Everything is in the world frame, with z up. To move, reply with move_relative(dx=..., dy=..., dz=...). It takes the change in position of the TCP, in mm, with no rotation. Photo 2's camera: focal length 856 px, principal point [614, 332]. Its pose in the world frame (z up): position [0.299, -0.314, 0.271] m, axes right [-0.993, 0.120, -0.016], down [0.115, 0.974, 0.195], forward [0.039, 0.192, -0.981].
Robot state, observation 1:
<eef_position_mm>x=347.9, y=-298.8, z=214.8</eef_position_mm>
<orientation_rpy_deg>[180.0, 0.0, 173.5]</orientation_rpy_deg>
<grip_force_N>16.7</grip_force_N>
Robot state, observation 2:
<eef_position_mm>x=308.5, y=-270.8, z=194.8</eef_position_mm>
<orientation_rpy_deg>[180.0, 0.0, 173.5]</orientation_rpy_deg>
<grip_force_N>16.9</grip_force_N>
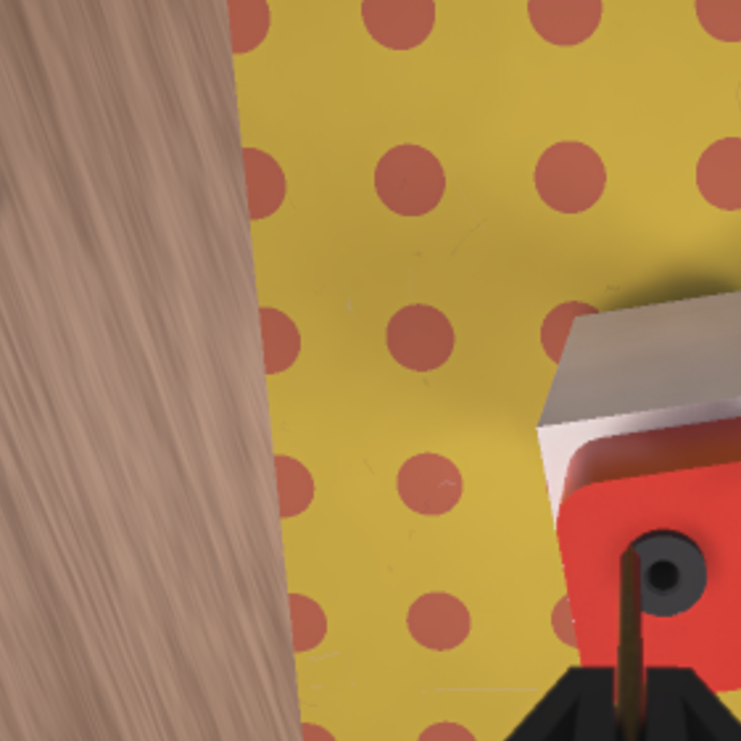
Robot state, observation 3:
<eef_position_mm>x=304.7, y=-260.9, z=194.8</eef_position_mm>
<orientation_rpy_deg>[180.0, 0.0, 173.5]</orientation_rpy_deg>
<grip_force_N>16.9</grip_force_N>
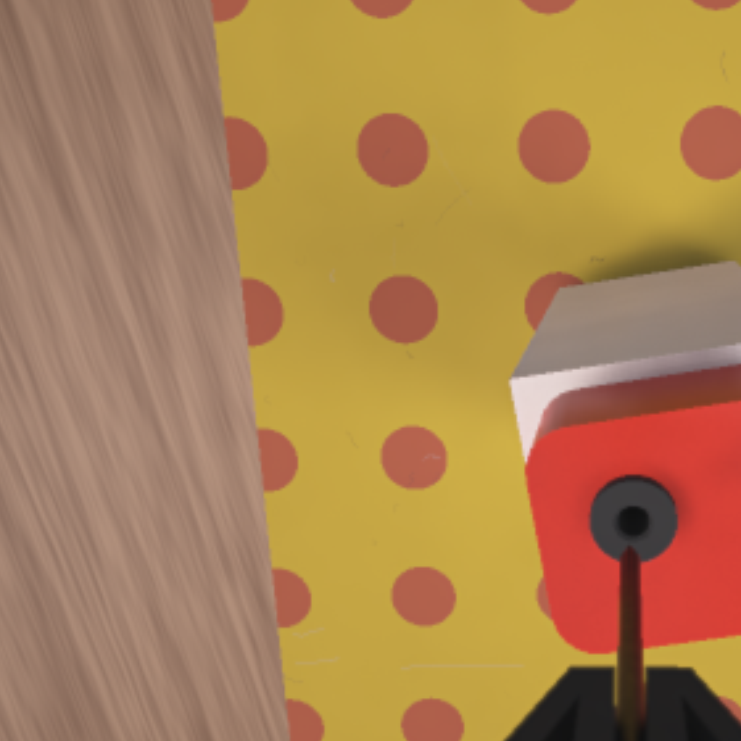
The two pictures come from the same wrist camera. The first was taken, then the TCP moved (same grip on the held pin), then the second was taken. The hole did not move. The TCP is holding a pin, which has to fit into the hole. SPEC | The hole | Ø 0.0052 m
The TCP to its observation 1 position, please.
move_relative(dx=43.2, dy=-37.9, dz=20.0)

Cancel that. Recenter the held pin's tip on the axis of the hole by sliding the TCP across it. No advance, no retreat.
move_relative(dx=-0.4, dy=1.7, dz=0.0)

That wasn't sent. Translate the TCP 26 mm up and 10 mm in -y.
move_relative(dx=0.0, dy=-10.0, dz=26.0)
